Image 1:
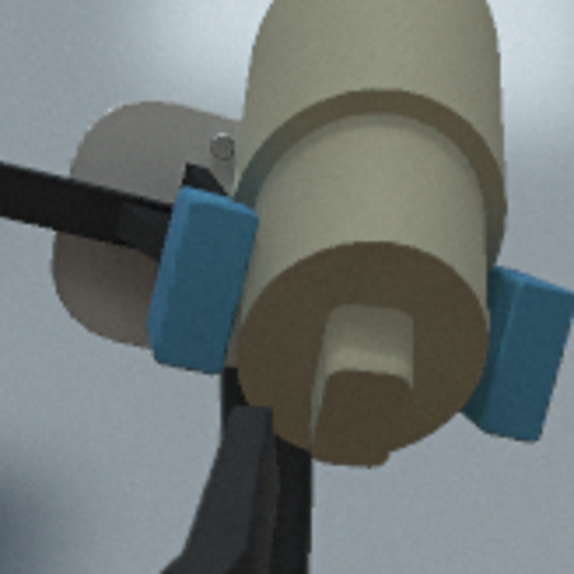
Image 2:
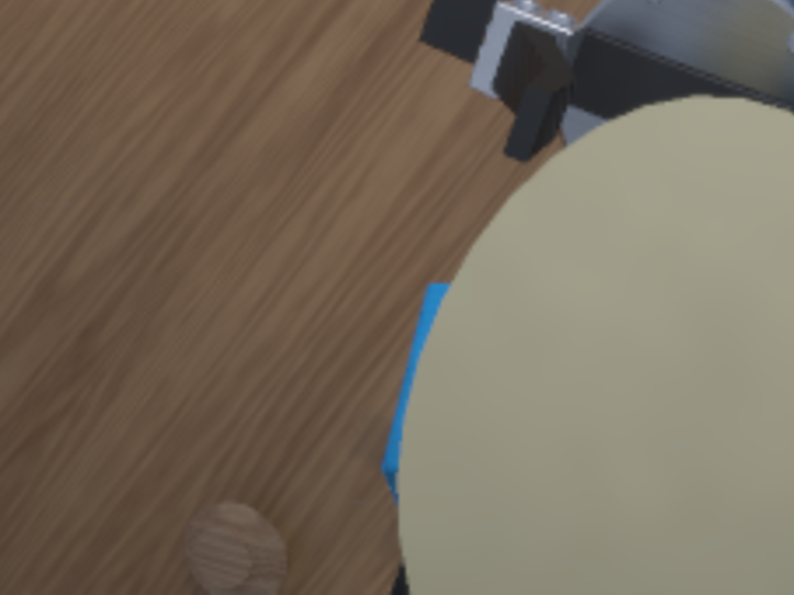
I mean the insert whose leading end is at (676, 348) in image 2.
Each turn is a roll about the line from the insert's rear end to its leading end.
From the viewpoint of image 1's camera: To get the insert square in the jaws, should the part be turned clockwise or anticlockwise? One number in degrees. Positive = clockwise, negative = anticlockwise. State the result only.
+9.7
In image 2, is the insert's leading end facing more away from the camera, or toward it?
away
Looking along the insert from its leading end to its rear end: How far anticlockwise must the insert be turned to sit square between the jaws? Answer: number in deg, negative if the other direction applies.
-9.7
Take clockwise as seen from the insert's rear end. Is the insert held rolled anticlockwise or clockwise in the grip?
clockwise
